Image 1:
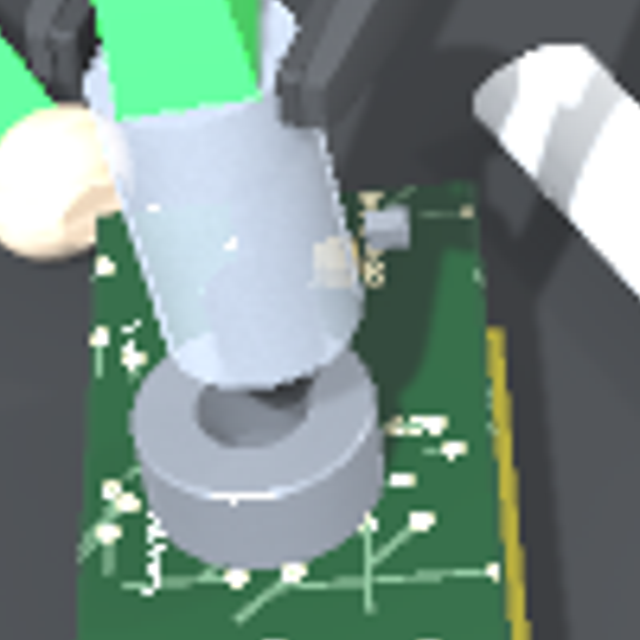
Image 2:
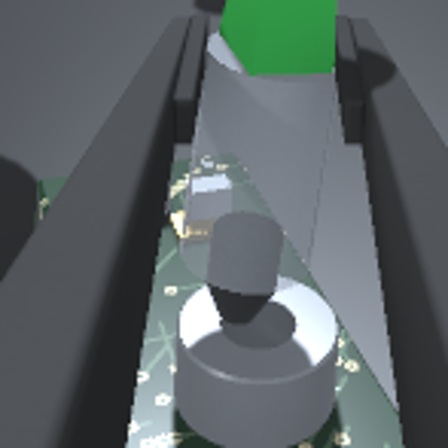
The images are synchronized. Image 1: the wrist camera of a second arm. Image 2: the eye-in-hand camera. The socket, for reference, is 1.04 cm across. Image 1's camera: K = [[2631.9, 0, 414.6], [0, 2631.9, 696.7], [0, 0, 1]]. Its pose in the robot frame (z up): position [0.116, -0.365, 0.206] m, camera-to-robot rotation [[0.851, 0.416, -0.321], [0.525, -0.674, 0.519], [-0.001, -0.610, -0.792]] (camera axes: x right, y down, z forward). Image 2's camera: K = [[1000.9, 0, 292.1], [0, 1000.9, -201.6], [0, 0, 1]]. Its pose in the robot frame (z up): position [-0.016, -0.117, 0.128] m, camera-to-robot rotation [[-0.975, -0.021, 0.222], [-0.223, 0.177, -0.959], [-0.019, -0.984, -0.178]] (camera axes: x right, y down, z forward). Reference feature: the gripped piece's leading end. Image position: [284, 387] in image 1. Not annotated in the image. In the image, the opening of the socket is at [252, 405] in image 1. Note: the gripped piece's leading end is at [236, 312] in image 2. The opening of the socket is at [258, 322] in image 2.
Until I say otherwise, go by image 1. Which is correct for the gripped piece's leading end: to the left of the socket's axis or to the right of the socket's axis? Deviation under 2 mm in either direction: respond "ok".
right

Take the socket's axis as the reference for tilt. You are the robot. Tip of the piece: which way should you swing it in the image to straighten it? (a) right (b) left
b

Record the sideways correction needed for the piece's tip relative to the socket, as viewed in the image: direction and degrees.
Left, 5°

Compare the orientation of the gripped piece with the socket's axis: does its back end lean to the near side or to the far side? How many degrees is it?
far side, 2 deg
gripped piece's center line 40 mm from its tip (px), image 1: [180, 21]
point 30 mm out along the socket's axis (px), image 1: [204, 147]
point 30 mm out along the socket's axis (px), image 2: [269, 113]
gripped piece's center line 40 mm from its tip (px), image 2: [277, 28]
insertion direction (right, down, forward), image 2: [-0.05, 0.99, 0.15]
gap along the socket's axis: 2.1 mm
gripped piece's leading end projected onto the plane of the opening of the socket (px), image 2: [236, 326]
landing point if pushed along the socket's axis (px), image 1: [286, 404]
